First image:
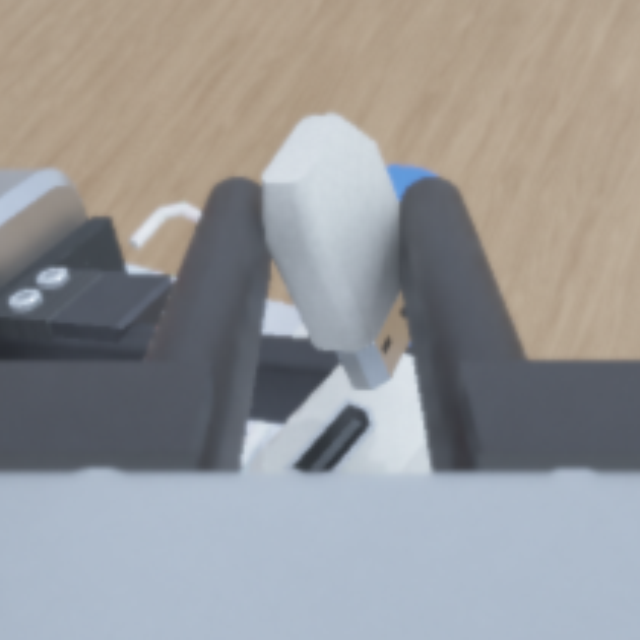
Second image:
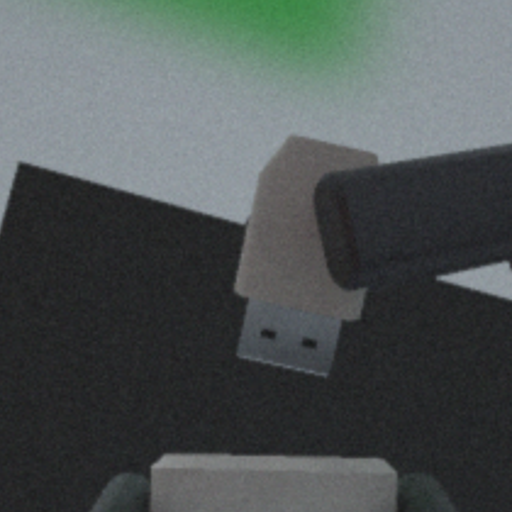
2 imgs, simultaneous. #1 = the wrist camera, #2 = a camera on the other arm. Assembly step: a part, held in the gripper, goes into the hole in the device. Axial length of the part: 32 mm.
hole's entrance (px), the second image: [308, 457]
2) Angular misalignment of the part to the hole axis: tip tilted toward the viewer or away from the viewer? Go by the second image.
away
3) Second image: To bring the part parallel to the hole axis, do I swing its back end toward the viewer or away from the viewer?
away
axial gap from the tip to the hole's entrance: 14.2 mm
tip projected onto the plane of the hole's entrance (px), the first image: [387, 435]
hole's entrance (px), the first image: [336, 441]
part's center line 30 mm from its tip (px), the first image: [309, 164]
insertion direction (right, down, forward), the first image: [0.00, 0.88, 0.47]
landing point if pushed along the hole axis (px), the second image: [280, 457]
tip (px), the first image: [390, 350]
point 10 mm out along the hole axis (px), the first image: [336, 381]
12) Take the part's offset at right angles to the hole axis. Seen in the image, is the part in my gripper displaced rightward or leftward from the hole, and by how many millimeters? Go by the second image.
Leftward, 4.1 mm
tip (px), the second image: [282, 363]
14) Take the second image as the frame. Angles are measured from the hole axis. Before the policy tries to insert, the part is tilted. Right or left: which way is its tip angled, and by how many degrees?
Left, 12 degrees
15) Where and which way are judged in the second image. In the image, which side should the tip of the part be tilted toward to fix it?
Right
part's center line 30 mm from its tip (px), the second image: [329, 162]
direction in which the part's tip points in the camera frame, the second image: [-0.21, 0.94, 0.25]
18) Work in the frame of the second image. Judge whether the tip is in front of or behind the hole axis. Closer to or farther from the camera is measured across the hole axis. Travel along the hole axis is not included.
behind
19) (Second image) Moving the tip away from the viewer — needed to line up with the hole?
no
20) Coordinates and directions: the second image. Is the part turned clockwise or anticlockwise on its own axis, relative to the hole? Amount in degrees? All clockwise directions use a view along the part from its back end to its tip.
anticlockwise, 6°
